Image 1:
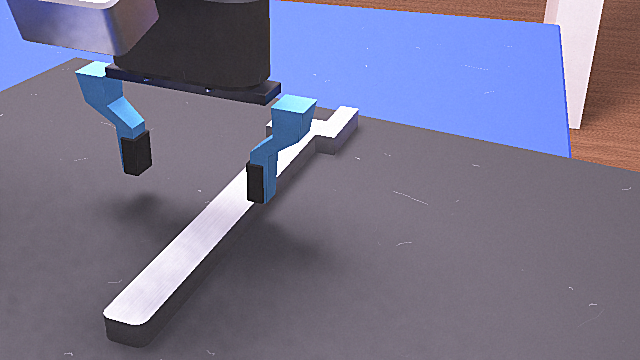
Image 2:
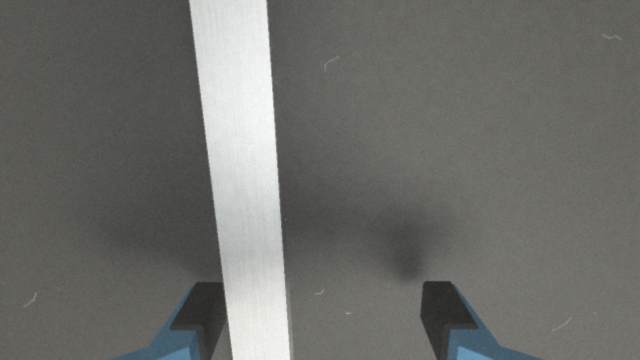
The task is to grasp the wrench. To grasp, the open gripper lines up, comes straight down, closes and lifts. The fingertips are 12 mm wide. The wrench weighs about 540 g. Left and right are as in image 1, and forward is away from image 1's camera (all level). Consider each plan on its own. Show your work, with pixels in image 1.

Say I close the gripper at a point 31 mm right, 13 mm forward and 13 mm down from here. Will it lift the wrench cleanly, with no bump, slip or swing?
Open fingertips: (207, 181) and (312, 204)
Their height above the table: 3 mm
Way in: clear.
The fingers overlap it by 9 mm from their tips.
Width at the pads: 20 mm
Once gripped, the pads press on it head-on.
Weight: about 540 g
Center of mass: (256, 187), 1 mm horizontally from the middle of where it's gripped
The pads can hold that.
Answer: Yes.

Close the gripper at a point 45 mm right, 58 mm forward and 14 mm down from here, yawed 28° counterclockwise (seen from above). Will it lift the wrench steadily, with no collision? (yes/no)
Open fingertips: (233, 159) and (339, 155)
Their height above the table: 2 mm
Way in: clear.
The fingers overlap it by 10 mm from their tips.
Width at the pads: 28 mm
Once gripped, the pads press on it about 20° from head-on.
Weight: about 540 g
Center of mass: (256, 187), 48 mm horizontally from the middle of where it's gripped
That's more twist than the pads can resist.
Answer: no
